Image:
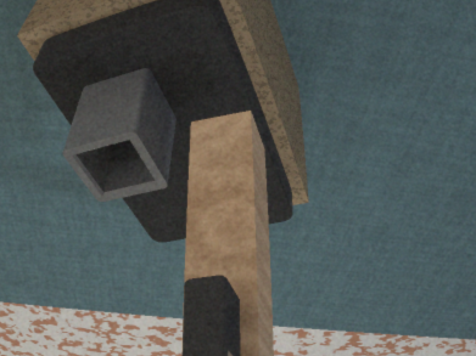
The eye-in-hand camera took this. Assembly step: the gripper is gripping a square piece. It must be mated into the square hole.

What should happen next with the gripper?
Tilt the square piece's rear end 3.0° left and 5.3° to the near side, pivoting on its leading end. Turn it 2.8° counterclockwise, as seen from its rear end. Move the square piece 26.6 mm left and 18.7 mm to the far side. Then guide it straight in.
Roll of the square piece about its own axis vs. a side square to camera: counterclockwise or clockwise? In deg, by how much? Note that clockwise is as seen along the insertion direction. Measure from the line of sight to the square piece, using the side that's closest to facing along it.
Counterclockwise, 15.1°
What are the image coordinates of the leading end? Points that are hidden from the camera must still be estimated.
[228, 133]
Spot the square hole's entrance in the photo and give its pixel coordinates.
[115, 169]
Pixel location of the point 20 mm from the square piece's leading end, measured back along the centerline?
[229, 202]
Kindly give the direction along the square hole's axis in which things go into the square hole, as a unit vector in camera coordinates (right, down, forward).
[0.05, -0.84, 0.54]
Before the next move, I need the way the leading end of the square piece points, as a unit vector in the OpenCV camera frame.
[0.01, -0.89, 0.45]
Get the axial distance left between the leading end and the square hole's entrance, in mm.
0.9 mm
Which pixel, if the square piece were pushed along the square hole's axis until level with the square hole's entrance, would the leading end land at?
[228, 131]
